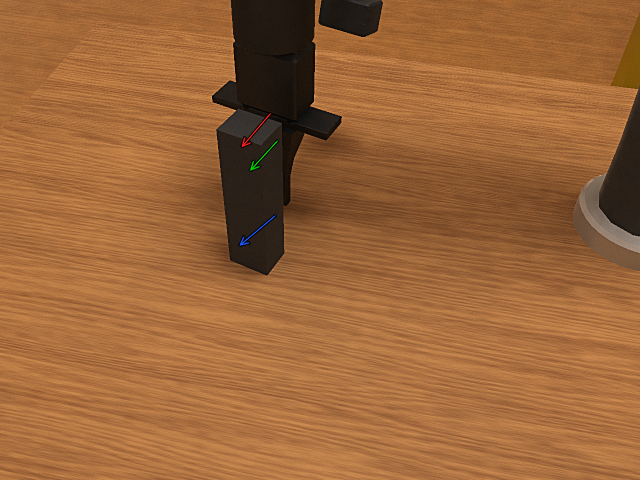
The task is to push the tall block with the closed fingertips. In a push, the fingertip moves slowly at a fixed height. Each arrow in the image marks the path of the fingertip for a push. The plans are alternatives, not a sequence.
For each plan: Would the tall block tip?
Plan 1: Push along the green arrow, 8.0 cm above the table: Yes
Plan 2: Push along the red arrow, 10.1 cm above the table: Yes
